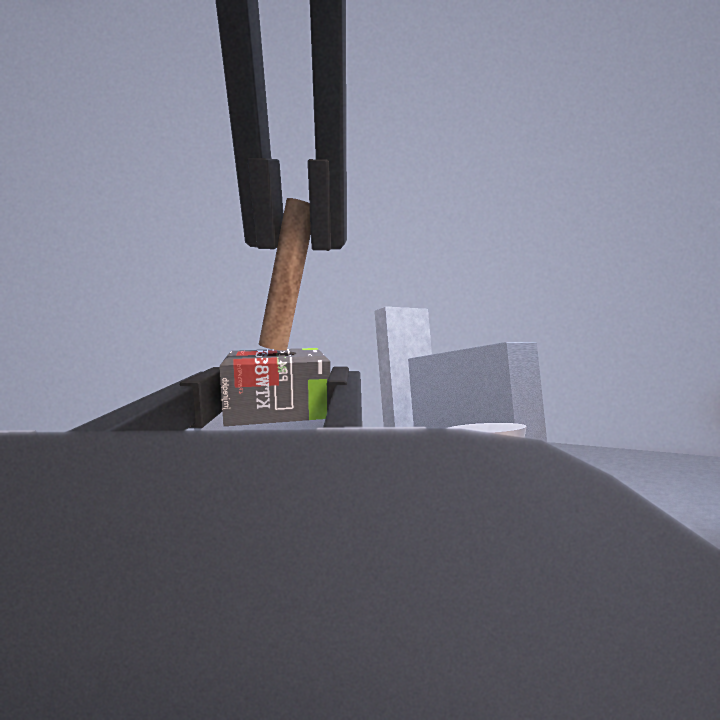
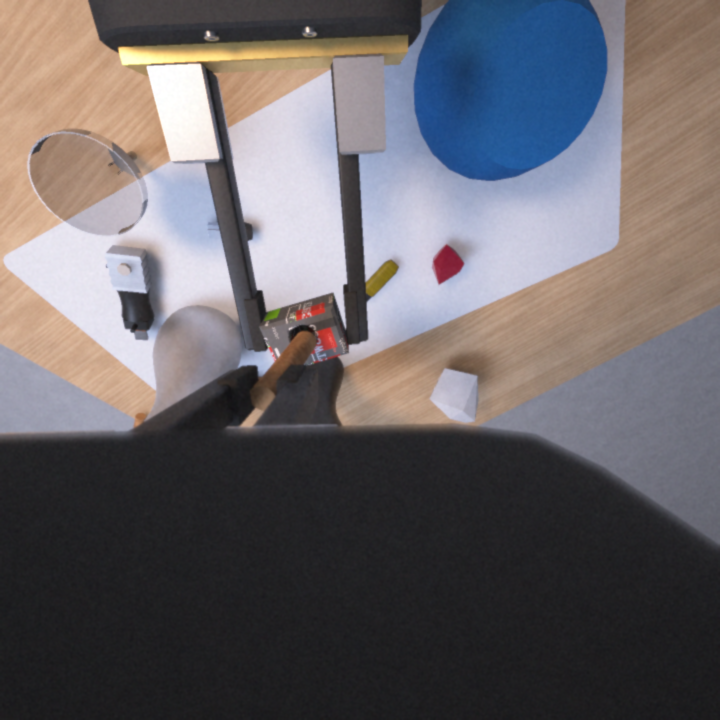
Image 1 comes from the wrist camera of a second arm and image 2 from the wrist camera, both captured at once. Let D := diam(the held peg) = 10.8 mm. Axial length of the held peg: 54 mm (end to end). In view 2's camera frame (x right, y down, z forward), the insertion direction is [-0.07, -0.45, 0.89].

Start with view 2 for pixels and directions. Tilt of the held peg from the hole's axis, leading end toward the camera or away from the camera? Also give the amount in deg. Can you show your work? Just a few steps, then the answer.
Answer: Leading end at (306, 341)
50 mm back along its center line: (266, 393)
If it were straight, that would be at (296, 394)
The difference has a component of 6.3 px away from the camera
At about 2.24 px/mm, that's 6.3 / 2.24 = 2.8 mm
Its back end leans asin(2.8 / 50) = 3° that way, so its leading end points toward the camera
=> toward, 3°

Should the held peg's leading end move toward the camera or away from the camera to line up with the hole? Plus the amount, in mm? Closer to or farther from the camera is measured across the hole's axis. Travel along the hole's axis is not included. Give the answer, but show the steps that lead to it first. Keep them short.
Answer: View 2: leading end at (306, 341), hole at (303, 337)
View 1: leading end at (272, 346), hole at (276, 353)
Let g be the gap along the axis, d the offset away from view 2's camera, and s the offset to the right in view 2
s ≈ 1.7 mm
In view 2 it looks 1.4 mm out along the axis: 0.4 g + 0.92 d - 0.01 s = 1.4
In view 1 it looks 2.7 mm out along the axis: 0.99 g + 0.12 d + 0.07 s = 2.7
Solving: g = 2.6 mm, d = 0.4 mm
=> toward, 0.4 mm
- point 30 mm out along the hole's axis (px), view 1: (273, 273)
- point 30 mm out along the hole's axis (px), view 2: (297, 365)
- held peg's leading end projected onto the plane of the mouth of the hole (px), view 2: (306, 339)
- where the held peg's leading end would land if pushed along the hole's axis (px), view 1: (273, 353)
